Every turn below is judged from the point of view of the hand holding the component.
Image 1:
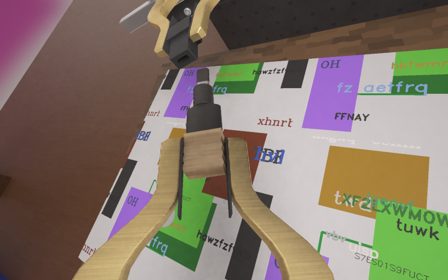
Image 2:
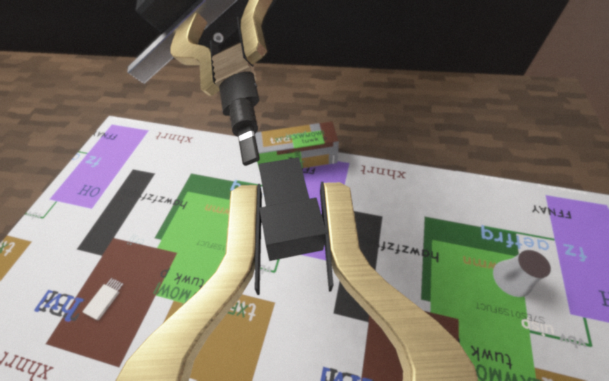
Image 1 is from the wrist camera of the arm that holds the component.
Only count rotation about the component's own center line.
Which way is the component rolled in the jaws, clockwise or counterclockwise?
Counterclockwise

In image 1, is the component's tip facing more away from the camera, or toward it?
Away
